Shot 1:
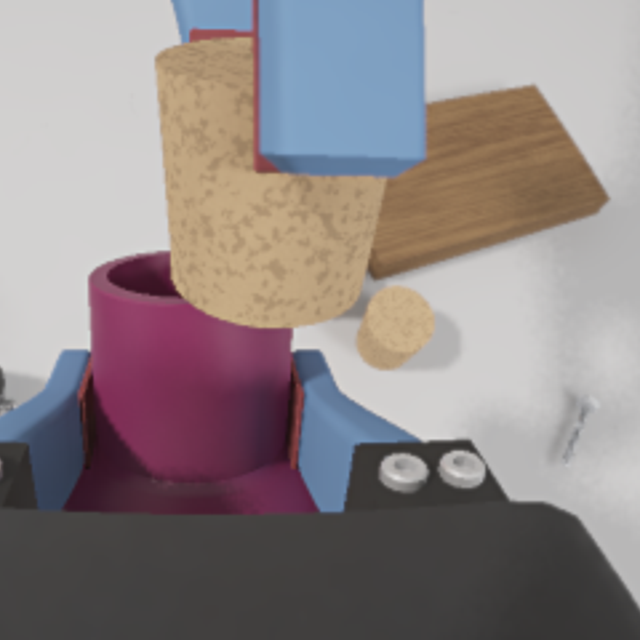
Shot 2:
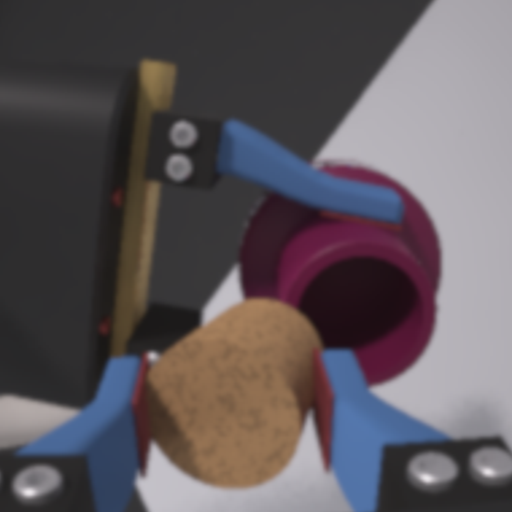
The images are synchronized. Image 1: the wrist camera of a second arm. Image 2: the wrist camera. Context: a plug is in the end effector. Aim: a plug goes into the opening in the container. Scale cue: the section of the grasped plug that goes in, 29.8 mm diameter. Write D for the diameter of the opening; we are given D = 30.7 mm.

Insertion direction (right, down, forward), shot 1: [0.02, 0.94, 0.33]
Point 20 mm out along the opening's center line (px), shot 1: (191, 161)
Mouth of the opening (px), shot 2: (360, 318)
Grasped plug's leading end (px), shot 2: (264, 357)
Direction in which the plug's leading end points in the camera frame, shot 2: [0.34, -0.33, 0.88]
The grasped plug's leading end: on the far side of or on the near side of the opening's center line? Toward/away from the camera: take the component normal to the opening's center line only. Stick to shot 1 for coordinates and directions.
Near side
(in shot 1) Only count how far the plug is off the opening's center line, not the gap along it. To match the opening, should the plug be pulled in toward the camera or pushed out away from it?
Pushed out
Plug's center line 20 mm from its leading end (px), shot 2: (237, 393)
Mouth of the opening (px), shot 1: (191, 272)
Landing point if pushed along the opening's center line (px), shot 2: (264, 347)
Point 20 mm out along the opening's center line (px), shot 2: (373, 353)
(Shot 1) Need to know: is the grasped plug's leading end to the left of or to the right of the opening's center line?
Right
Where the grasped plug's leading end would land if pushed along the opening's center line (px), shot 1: (265, 310)
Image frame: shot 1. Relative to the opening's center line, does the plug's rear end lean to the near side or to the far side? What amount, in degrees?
16° to the near side
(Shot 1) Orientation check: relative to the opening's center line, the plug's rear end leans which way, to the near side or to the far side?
Near side
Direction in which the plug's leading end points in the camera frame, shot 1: [0.02, 0.82, 0.58]
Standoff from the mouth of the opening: 5.8 mm
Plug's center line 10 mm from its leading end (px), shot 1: (271, 210)
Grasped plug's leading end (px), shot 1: (267, 272)
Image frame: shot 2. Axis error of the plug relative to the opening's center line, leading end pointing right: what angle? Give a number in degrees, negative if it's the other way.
15
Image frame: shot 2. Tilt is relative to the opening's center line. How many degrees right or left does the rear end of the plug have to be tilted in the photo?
15° right.
